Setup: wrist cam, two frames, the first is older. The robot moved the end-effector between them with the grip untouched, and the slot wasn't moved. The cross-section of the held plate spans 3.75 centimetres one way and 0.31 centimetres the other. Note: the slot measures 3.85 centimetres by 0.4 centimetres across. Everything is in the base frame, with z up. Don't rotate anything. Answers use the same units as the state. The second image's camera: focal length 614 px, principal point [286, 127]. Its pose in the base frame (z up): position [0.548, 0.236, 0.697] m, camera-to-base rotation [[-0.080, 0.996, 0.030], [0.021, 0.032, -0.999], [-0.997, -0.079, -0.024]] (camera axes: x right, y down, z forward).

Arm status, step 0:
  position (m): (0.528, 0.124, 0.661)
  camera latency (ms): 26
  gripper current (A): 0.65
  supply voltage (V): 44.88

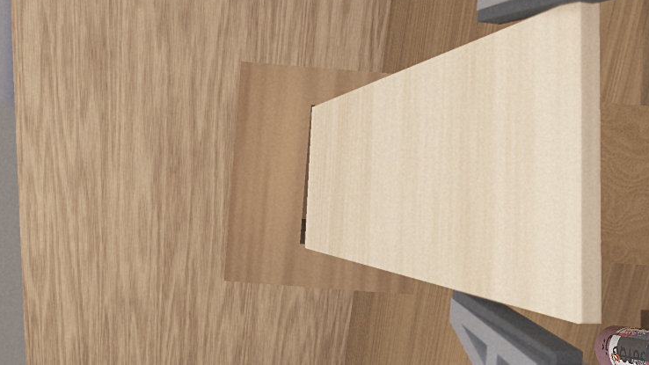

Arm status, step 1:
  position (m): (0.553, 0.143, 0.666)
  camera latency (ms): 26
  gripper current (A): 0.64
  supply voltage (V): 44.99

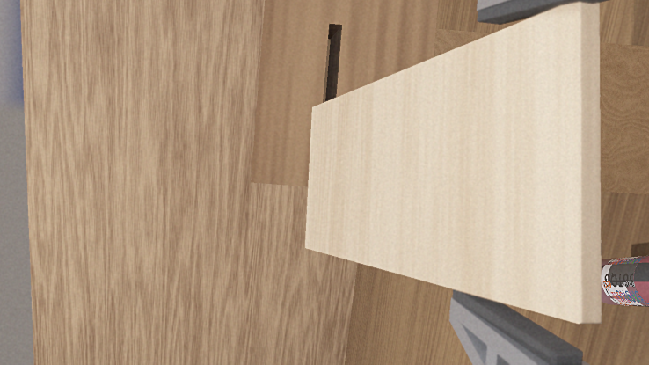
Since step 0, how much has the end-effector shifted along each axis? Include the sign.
(0.025, 0.019, 0.005)
